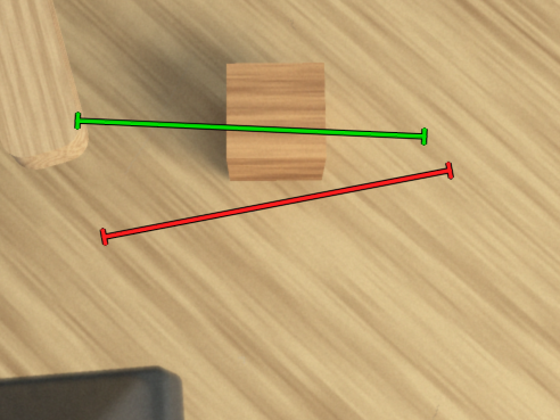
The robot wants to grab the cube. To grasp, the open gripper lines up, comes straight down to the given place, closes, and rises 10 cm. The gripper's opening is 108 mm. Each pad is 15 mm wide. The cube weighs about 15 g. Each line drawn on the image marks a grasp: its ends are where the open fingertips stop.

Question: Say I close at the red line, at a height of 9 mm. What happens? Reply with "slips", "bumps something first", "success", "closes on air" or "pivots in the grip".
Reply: slips
